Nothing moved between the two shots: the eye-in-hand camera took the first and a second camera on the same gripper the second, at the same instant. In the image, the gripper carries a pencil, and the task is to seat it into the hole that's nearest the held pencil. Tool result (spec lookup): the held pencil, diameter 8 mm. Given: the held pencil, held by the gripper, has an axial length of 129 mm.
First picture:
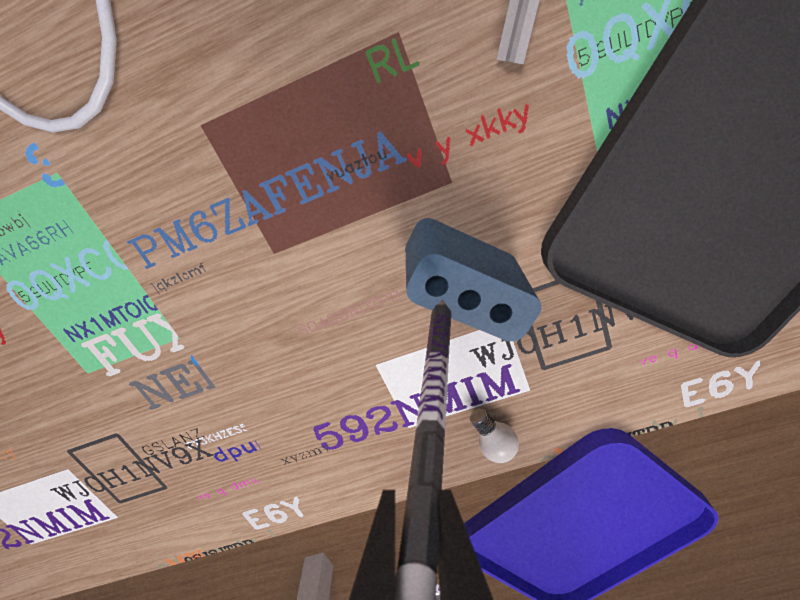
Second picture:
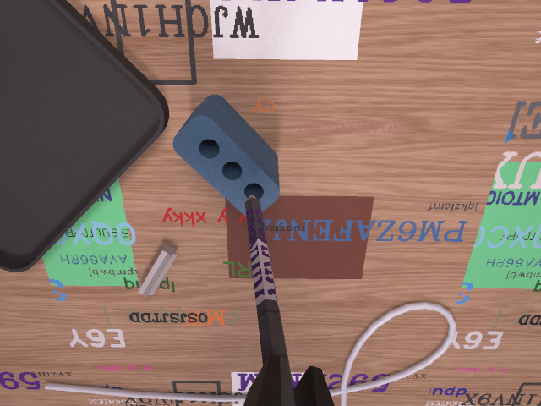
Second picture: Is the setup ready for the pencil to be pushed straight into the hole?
Not yet. Tilt the pencil's back end 7° left and 2° towards the camera, pivoting on its leading end. Shift the pencil 1.1 mm right and 2.8 mm away from the camera. Then guide it straight in.
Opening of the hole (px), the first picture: x=436, y=286
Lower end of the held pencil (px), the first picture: x=442, y=300
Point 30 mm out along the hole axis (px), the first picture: x=442, y=321
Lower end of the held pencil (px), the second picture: x=251, y=194
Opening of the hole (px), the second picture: x=253, y=191
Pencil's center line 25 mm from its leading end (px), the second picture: x=255, y=221
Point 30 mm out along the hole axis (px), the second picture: x=251, y=220
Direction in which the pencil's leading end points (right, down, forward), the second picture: [-0.11, -0.50, 0.86]
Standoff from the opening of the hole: 9.1 mm
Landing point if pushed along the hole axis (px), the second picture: x=252, y=186
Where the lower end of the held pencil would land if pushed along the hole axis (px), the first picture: x=440, y=291
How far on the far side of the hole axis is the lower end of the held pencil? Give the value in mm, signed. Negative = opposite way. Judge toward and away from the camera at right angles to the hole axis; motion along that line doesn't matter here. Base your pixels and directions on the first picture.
2.6
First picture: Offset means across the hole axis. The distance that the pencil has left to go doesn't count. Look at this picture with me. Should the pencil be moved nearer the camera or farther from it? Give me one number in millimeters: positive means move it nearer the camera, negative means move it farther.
+2.6 mm
